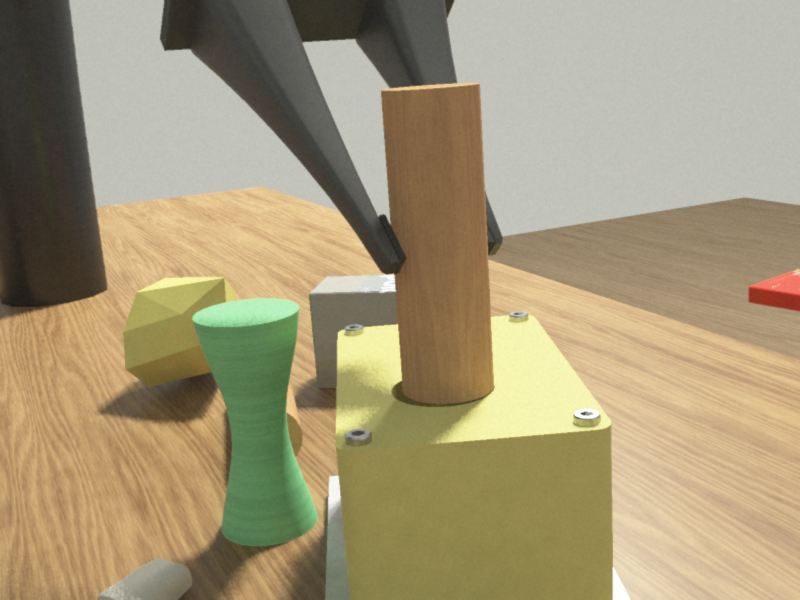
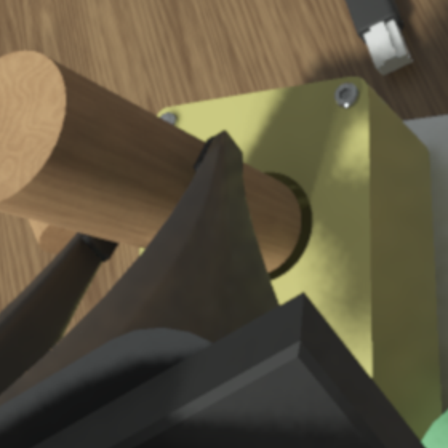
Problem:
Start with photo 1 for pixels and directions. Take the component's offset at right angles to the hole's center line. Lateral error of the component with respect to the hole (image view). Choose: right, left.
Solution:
Right
